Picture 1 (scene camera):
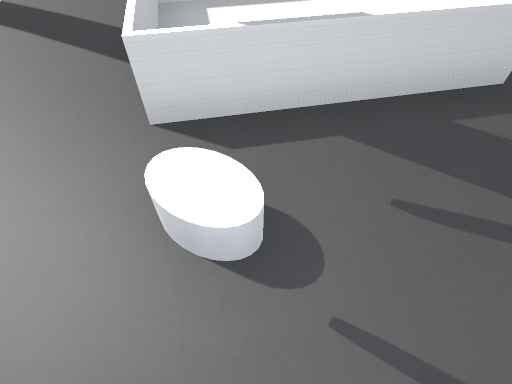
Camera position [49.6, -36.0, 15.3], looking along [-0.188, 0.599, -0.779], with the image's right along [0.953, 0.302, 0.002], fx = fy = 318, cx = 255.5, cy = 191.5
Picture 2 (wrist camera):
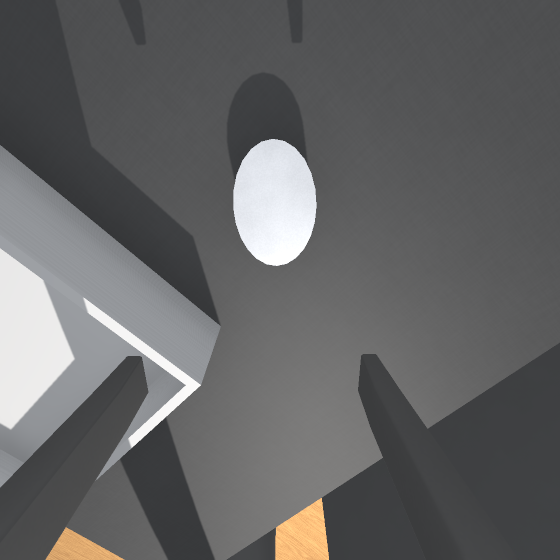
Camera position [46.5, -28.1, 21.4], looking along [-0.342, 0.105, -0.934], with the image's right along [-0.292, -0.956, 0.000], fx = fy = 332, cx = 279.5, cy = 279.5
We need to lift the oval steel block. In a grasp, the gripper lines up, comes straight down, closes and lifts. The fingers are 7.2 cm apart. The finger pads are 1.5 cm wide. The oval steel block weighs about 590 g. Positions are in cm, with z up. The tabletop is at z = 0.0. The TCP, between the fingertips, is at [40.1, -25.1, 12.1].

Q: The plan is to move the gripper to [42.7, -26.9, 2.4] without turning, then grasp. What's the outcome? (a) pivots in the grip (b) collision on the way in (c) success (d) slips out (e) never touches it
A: c

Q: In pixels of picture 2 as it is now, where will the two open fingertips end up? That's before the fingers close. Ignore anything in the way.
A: [217, 226] and [342, 225]

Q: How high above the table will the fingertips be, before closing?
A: 2.4 cm

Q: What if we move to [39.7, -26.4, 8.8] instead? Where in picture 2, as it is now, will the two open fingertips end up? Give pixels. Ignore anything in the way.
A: [205, 327] and [373, 326]

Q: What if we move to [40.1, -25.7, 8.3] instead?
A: [189, 318] and [352, 317]

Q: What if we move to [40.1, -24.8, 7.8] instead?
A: [172, 319] and [330, 317]

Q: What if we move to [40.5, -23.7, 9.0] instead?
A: [137, 330] and [306, 329]

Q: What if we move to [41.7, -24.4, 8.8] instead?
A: [142, 299] and [316, 298]

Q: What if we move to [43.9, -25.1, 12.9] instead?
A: [73, 285] and [337, 282]

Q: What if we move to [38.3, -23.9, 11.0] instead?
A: [146, 402] and [332, 401]
